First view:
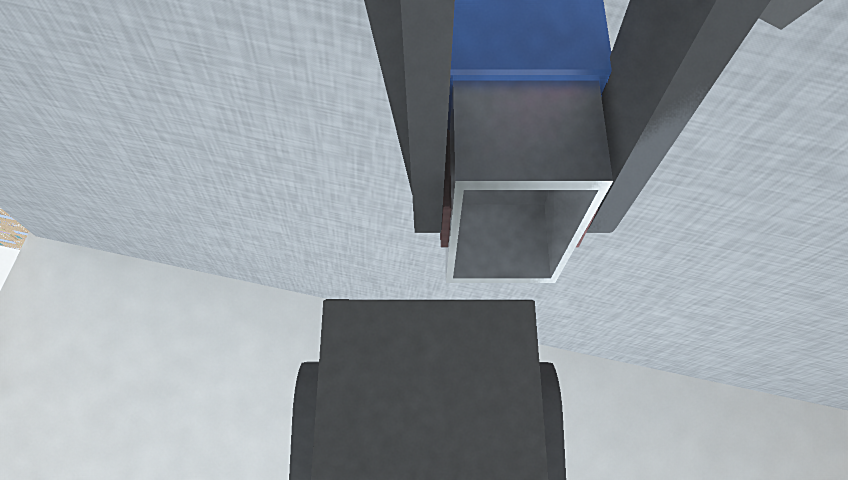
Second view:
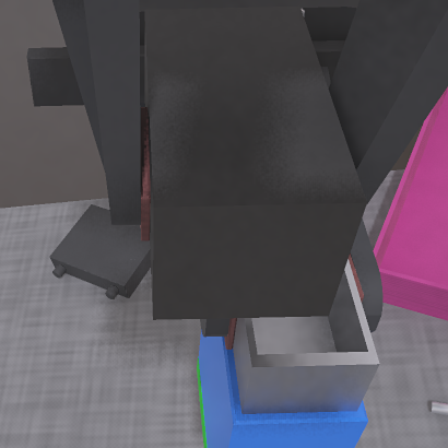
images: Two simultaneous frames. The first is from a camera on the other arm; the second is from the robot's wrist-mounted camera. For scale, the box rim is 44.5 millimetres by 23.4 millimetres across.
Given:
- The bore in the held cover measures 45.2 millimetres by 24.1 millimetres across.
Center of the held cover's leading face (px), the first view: [427, 344]
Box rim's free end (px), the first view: [514, 241]
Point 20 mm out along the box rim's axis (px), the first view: [521, 350]
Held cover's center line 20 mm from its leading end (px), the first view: [427, 470]
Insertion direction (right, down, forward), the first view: [0.00, -0.92, 0.40]
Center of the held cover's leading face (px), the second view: [224, 207]
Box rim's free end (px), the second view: [294, 269]
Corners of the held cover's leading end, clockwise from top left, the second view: [145, 123], [279, 120], [328, 317], [152, 321]
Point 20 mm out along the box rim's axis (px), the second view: [311, 202]
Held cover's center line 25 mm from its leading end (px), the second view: [237, 97]
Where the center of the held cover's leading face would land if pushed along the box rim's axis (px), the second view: [216, 271]
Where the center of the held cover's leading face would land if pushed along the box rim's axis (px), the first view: [426, 241]

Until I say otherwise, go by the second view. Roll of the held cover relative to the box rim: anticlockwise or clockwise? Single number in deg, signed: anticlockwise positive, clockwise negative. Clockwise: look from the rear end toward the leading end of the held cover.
0

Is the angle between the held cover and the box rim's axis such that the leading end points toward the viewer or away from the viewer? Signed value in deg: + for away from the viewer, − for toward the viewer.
0

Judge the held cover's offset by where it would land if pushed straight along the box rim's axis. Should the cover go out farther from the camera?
Yes

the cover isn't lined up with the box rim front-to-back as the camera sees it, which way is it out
forward, toward the camera

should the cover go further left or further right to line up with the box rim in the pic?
further right

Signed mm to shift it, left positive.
-15.2 mm
